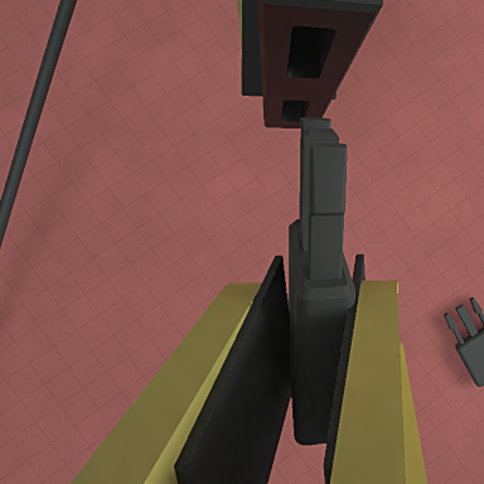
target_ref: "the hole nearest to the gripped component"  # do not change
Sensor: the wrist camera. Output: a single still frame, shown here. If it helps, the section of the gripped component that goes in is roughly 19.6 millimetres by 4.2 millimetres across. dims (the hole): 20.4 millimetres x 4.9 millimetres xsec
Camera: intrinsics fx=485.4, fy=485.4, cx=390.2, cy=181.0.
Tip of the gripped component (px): (321, 130)
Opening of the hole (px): (308, 56)
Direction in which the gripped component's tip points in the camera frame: [0.07, -0.95, -0.30]
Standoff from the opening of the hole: 9.8 mm
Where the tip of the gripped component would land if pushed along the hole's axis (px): (320, 55)
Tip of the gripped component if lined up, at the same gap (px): (308, 131)
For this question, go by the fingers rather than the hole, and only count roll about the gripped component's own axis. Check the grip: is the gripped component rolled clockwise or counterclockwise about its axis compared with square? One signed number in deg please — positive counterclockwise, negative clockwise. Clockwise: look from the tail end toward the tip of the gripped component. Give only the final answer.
-14
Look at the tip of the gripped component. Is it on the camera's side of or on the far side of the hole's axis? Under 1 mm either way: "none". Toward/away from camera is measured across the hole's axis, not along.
none
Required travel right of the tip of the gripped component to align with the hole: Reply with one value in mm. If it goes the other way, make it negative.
-1.6
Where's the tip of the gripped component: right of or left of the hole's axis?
Right
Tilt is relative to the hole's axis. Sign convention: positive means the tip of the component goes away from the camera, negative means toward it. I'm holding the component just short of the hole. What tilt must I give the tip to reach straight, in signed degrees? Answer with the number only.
22
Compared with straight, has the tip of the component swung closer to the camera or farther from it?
closer
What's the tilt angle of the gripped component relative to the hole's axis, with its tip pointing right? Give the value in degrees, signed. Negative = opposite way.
2
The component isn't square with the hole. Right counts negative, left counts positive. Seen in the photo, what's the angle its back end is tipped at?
2°
